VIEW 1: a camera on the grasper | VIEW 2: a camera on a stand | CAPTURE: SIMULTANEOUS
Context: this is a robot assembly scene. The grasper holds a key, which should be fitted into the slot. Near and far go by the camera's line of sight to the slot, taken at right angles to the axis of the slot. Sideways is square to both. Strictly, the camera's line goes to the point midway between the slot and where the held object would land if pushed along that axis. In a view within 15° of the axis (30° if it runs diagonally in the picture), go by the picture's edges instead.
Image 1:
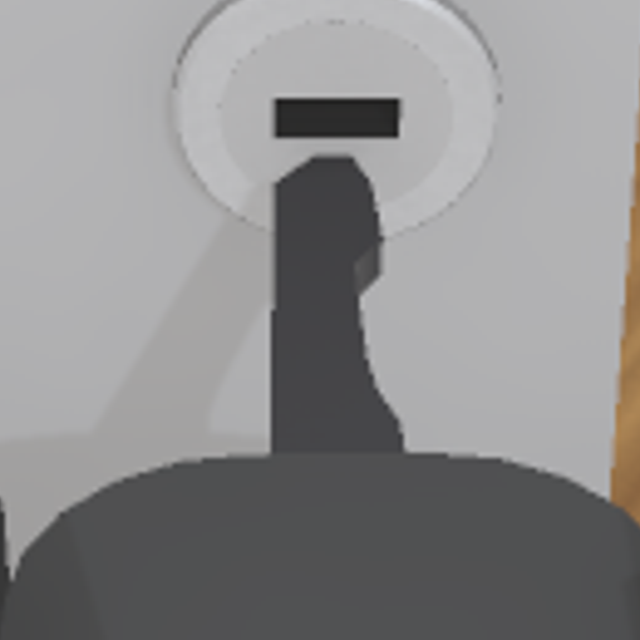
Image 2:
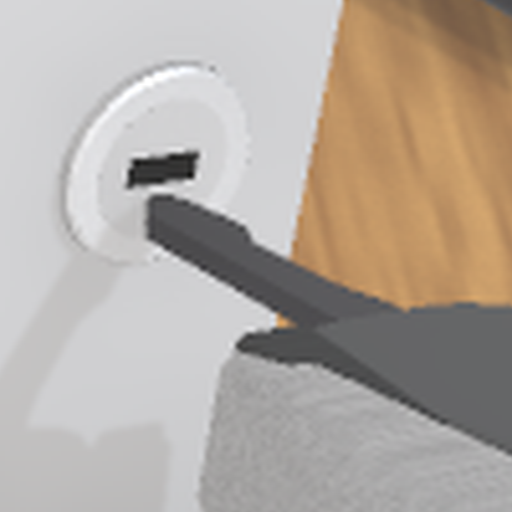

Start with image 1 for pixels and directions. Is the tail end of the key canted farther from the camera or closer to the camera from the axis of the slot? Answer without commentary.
closer
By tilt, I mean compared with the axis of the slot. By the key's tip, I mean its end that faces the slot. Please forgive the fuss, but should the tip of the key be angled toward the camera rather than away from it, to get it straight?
Yes
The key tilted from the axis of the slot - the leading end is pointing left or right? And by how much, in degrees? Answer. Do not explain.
1° left
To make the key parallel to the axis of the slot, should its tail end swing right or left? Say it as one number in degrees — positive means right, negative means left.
-1
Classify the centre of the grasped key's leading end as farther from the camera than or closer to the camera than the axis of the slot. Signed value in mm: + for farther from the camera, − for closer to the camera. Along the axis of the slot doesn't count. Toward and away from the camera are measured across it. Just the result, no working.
3.2
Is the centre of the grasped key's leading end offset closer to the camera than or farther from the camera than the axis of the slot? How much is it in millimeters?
3.2 mm farther
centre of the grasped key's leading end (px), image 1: (333, 171)
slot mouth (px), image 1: (336, 118)
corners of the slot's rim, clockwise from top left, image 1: (272, 98), (400, 98), (399, 138), (273, 138)
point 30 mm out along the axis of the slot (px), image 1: (334, 518)
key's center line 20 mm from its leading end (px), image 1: (337, 389)
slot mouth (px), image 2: (162, 169)
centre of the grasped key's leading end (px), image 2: (155, 207)
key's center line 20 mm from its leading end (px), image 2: (317, 298)
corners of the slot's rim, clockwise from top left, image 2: (130, 159), (199, 149), (194, 178), (124, 189)
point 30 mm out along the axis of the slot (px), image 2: (400, 345)
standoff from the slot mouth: 0.3 mm
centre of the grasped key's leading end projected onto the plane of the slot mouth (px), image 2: (153, 206)
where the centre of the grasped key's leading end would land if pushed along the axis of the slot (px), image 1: (333, 168)
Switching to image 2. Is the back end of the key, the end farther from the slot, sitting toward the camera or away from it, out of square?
Toward the camera
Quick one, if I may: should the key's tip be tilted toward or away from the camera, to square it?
Toward
